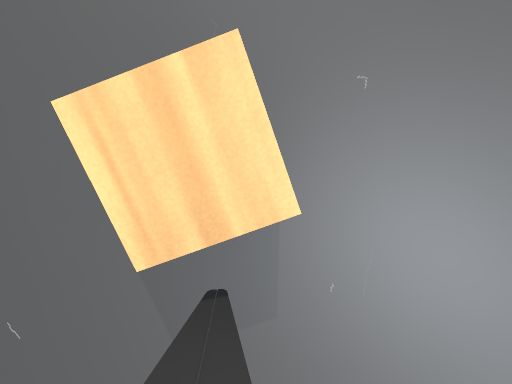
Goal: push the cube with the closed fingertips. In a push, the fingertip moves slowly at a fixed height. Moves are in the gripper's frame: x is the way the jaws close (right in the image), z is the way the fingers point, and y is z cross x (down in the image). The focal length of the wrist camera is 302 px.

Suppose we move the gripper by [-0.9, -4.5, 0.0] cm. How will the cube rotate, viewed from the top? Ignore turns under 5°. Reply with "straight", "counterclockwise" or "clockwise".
clockwise
